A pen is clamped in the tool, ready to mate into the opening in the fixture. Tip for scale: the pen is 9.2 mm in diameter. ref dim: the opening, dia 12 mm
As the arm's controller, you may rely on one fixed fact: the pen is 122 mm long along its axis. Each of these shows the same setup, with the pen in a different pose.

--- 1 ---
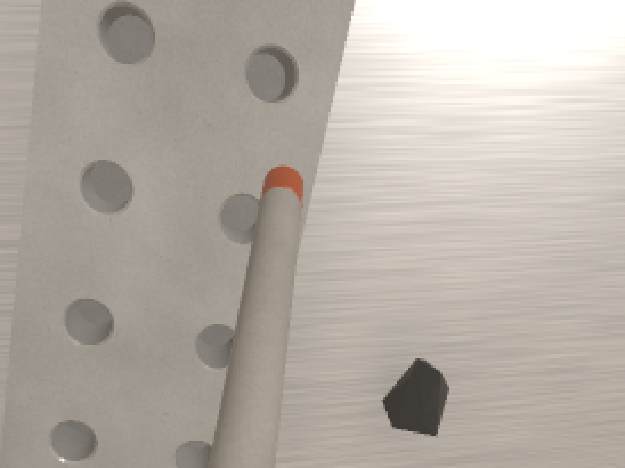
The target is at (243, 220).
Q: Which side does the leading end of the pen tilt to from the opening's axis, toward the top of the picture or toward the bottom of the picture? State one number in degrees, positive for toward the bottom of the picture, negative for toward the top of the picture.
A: -18
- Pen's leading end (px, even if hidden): (283, 183)

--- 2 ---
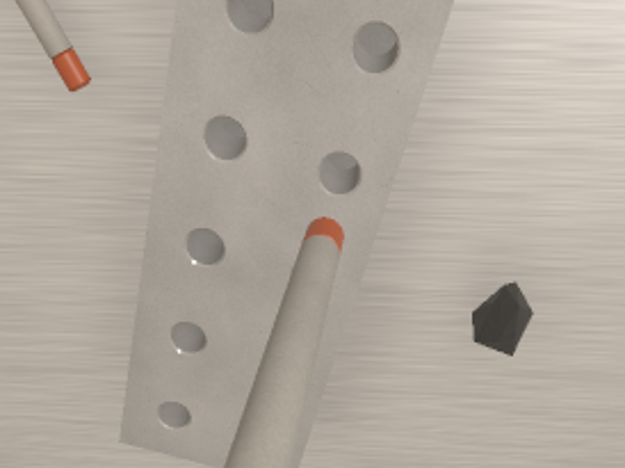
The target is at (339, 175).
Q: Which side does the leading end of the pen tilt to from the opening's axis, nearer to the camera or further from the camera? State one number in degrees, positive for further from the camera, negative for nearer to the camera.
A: 2
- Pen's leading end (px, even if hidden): (325, 234)
